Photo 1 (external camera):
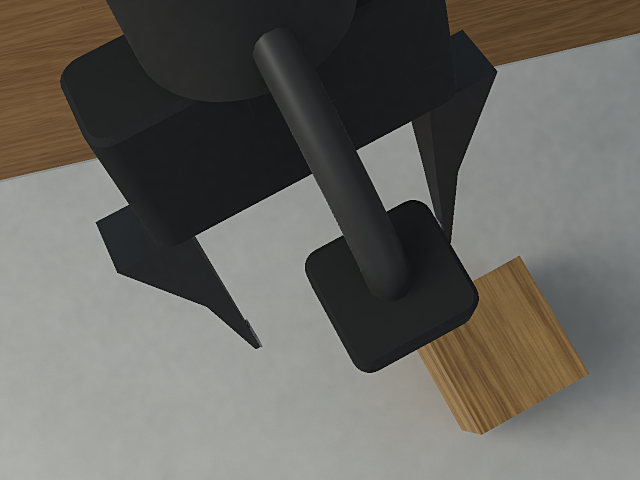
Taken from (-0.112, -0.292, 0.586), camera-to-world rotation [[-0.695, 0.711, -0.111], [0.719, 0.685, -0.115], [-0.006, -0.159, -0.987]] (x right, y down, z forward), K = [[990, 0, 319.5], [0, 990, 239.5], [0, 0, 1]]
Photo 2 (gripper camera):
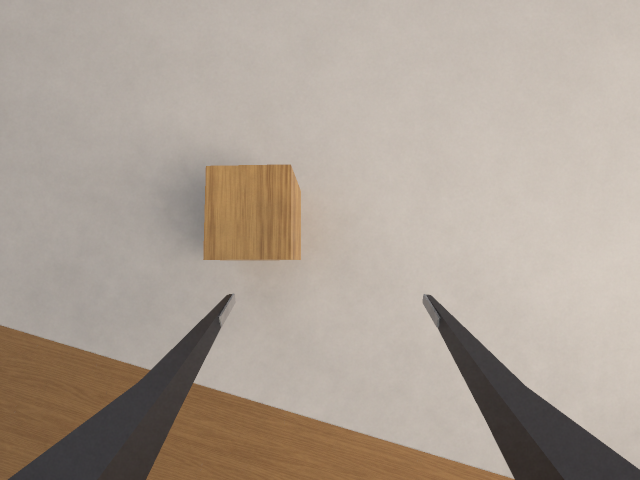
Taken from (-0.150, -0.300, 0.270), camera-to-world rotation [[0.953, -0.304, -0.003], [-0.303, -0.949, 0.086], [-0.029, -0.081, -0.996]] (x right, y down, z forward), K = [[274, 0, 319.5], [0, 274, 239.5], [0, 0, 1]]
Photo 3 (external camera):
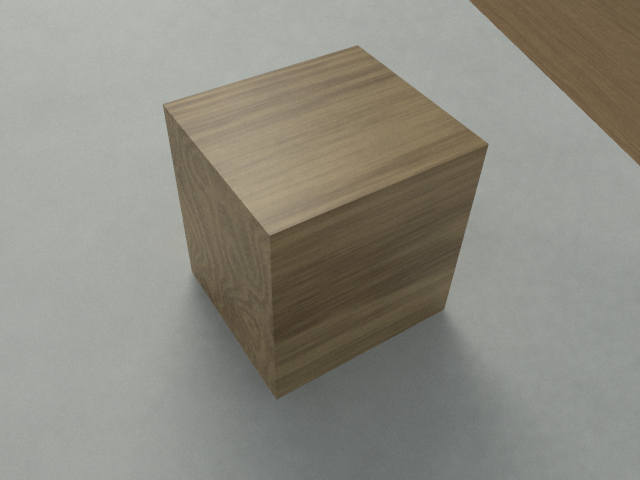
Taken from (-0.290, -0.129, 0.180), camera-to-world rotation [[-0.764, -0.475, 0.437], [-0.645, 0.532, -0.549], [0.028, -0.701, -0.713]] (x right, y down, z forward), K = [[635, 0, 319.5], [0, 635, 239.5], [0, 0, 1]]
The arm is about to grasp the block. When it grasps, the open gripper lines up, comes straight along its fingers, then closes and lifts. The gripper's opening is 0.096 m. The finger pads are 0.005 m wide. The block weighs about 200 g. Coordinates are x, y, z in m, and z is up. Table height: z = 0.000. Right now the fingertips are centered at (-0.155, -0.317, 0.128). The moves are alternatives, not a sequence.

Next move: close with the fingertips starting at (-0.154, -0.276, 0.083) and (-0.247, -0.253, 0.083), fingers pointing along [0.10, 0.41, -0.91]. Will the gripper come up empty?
Yes.

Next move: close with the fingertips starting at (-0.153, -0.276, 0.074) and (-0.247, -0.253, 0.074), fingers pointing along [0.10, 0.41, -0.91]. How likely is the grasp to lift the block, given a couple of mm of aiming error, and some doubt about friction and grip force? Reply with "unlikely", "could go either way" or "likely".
could go either way

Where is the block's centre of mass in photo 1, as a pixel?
(489, 347)
